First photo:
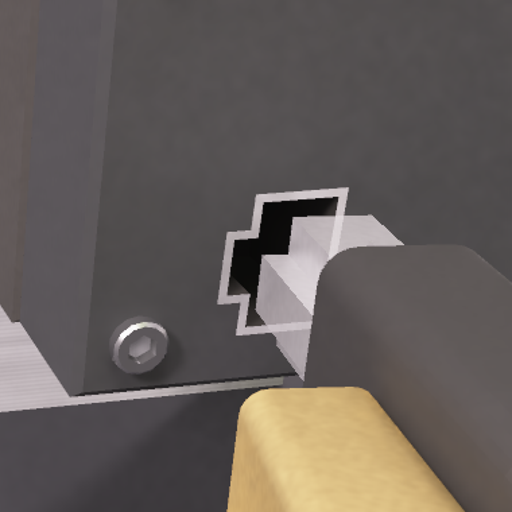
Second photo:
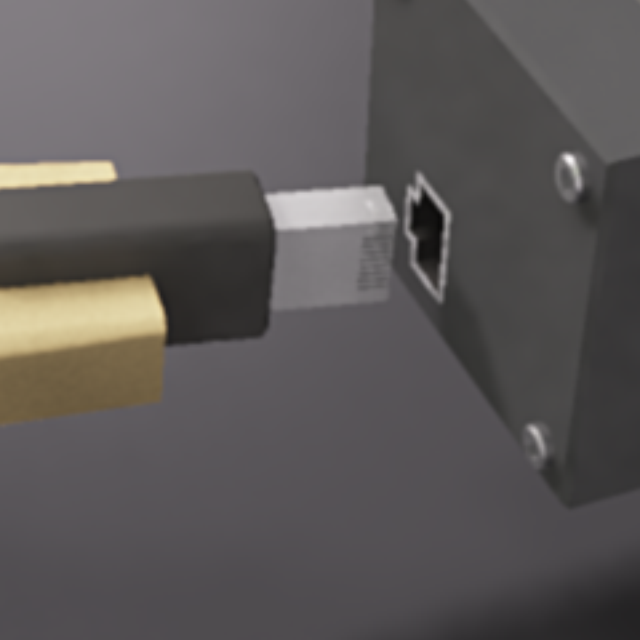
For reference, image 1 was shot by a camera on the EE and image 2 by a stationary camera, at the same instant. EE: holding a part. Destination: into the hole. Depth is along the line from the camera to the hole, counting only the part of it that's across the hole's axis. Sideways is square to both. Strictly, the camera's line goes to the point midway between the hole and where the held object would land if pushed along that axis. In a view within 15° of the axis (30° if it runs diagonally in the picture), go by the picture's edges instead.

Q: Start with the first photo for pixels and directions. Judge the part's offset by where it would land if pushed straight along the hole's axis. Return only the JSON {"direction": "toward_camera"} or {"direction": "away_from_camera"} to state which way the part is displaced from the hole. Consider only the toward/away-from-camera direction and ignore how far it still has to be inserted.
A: {"direction": "toward_camera"}

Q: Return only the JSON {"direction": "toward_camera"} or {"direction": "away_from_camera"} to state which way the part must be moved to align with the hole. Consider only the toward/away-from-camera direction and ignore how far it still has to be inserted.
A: {"direction": "away_from_camera"}

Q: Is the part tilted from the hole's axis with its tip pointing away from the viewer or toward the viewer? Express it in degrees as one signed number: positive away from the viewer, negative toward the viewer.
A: 9

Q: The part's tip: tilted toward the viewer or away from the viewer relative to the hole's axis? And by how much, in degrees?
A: 9° away

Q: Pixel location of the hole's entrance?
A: (291, 262)

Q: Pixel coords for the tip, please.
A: (322, 280)

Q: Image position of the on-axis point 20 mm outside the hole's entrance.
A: (404, 366)

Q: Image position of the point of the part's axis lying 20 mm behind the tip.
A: (409, 378)

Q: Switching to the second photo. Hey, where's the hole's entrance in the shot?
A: (430, 239)

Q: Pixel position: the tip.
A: (385, 243)

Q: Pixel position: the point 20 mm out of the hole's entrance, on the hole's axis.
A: (273, 277)

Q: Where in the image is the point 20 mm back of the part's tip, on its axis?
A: (217, 257)

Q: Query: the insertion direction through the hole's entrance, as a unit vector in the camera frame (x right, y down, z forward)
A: [0.89, -0.27, 0.36]

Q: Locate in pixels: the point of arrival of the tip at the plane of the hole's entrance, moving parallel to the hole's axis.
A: (430, 232)

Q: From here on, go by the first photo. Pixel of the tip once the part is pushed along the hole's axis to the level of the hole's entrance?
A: (291, 253)
